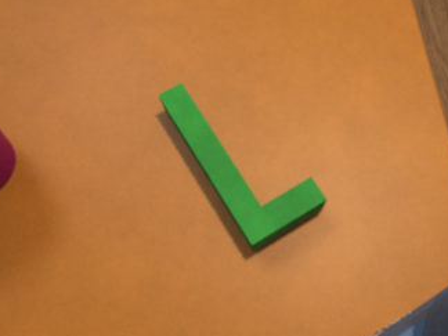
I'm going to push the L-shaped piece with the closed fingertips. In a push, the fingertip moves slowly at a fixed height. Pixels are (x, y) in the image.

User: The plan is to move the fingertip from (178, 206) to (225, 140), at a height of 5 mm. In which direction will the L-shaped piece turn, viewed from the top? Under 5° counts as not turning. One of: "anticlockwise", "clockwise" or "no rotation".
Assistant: clockwise
